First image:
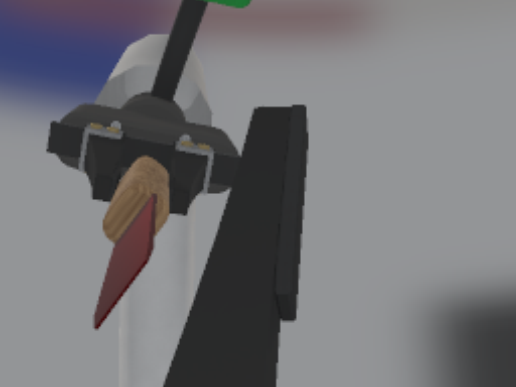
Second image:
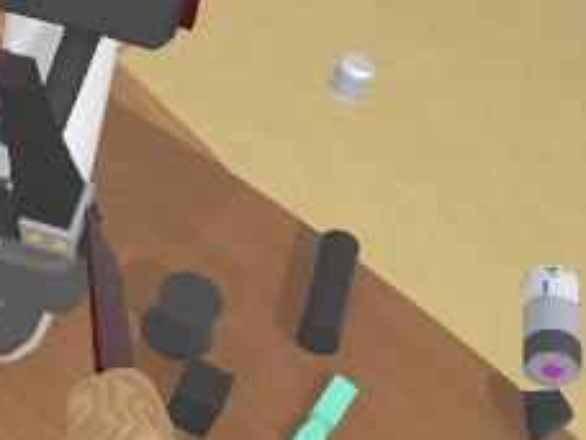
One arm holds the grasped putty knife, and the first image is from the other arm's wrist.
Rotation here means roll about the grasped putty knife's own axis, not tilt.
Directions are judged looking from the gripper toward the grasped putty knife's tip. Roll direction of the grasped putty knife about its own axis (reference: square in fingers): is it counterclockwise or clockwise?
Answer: Counterclockwise

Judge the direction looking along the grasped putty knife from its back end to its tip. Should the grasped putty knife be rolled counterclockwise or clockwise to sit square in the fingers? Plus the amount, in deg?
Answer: 27 degrees clockwise

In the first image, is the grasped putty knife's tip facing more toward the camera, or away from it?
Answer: Toward
